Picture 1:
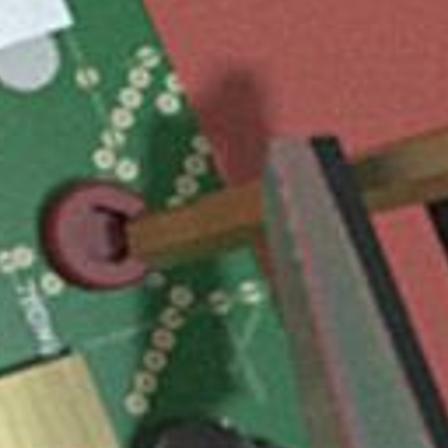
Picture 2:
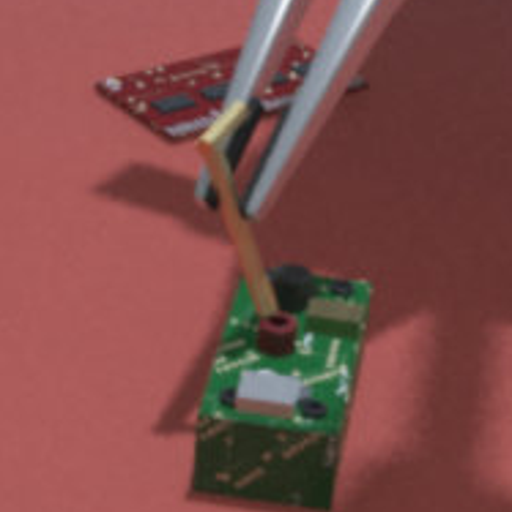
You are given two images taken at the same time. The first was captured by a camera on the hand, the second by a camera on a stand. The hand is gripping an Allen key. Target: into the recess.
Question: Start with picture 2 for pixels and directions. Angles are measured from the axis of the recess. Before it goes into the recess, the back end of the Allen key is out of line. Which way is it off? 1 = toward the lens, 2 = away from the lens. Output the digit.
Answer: 2

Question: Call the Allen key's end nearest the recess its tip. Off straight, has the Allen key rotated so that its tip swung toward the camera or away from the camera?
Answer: Toward the camera

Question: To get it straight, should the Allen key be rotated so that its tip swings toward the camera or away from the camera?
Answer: Away from the camera

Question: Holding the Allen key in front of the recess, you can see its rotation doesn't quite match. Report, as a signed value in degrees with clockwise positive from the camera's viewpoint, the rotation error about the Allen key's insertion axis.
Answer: +18 degrees

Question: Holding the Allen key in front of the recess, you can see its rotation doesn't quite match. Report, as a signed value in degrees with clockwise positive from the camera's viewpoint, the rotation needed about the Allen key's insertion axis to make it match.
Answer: -18 degrees

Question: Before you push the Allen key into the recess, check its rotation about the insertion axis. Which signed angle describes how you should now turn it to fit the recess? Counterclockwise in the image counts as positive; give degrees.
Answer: +18°

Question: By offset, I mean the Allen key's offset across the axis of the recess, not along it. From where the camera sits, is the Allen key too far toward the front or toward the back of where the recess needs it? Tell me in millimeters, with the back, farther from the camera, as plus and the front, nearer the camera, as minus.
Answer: +1.5 mm

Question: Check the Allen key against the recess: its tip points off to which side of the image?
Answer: Right

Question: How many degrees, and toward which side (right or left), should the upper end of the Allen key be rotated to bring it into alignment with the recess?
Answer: 22° to the right

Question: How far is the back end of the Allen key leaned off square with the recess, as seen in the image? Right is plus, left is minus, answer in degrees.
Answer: -22°

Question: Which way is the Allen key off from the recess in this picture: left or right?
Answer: left
